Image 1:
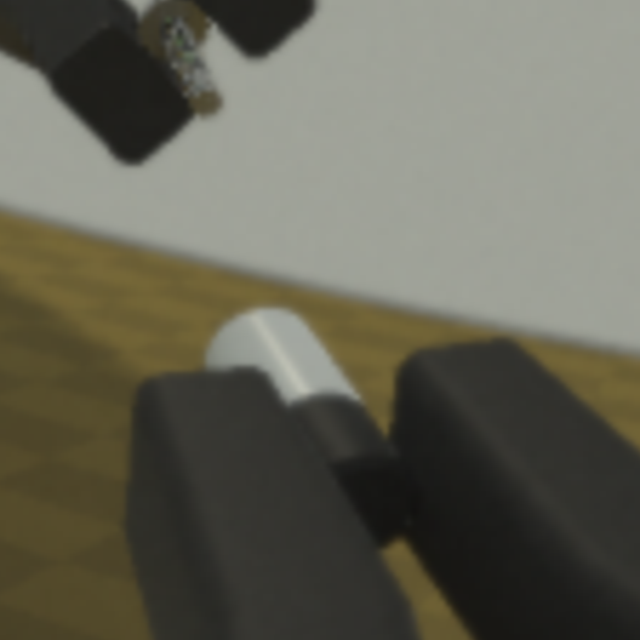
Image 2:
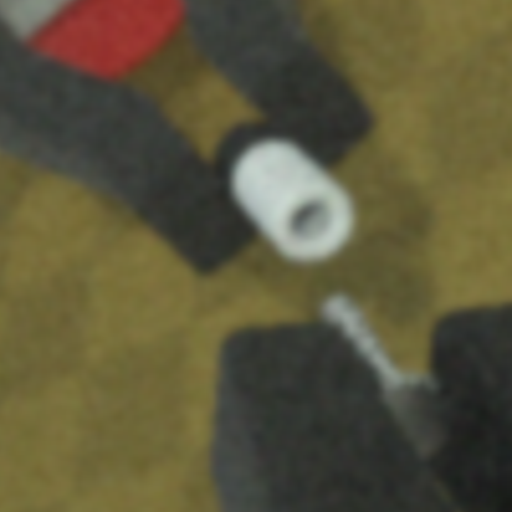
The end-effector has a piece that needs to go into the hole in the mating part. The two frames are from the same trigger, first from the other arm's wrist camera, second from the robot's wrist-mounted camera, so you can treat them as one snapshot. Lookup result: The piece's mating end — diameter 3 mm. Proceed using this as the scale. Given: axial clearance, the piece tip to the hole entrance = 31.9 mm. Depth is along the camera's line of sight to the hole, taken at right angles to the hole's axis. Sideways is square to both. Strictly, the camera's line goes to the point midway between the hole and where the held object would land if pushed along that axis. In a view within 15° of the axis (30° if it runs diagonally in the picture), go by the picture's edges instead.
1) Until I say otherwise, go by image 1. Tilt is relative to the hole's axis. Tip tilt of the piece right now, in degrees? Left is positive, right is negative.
+6°
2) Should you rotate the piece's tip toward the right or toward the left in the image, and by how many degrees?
Toward the right, 6°
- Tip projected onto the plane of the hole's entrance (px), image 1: (315, 238)
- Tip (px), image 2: (338, 312)
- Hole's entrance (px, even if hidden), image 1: (258, 356)
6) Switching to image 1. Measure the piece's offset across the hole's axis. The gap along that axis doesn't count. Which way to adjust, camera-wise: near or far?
Far.
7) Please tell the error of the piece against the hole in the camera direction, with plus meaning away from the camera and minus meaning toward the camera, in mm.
-5.7 mm
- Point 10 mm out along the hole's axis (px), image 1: (224, 302)
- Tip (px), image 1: (206, 104)
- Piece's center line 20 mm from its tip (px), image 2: (402, 419)
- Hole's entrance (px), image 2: (314, 223)
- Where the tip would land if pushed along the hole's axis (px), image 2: (230, 188)
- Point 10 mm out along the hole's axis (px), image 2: (348, 258)
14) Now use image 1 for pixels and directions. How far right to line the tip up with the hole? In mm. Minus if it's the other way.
-8.3
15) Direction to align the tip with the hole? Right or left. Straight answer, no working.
Left
